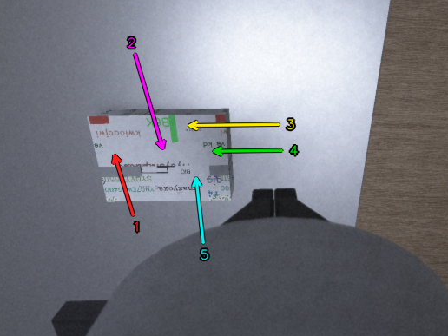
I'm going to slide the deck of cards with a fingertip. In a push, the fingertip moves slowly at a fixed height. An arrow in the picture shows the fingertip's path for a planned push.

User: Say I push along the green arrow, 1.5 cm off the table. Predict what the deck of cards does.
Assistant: It slides along with almost no turn.
